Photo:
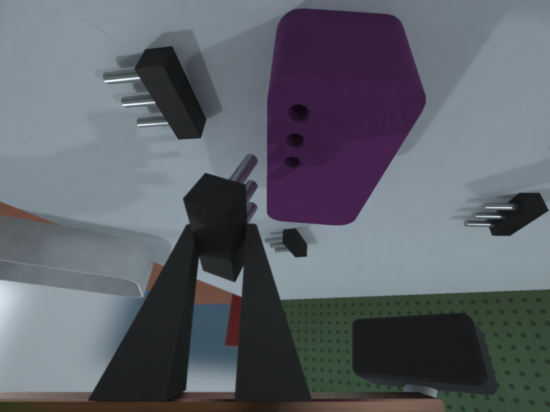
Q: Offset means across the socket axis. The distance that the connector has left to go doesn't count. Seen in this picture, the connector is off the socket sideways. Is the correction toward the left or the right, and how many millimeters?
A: Toward the right, 14.0 mm
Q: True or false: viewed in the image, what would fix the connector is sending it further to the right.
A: True
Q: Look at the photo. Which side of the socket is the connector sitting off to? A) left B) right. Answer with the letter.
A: A
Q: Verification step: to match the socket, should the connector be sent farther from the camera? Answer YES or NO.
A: NO
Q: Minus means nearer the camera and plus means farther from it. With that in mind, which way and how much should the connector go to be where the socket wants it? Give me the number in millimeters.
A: -16.1 mm
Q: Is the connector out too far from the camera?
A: Yes
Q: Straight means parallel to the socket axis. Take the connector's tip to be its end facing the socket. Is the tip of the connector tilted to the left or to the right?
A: The tip is tilted to the right.
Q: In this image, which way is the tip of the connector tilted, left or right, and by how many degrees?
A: Right, 17 degrees
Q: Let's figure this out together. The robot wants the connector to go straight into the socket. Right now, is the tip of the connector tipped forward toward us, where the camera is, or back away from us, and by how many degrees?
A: Back away from us, 12 degrees.
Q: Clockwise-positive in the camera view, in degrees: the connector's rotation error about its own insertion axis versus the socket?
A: -2°
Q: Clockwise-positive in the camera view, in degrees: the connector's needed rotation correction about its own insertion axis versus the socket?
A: 2°
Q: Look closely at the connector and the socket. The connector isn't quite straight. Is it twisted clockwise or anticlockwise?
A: anticlockwise
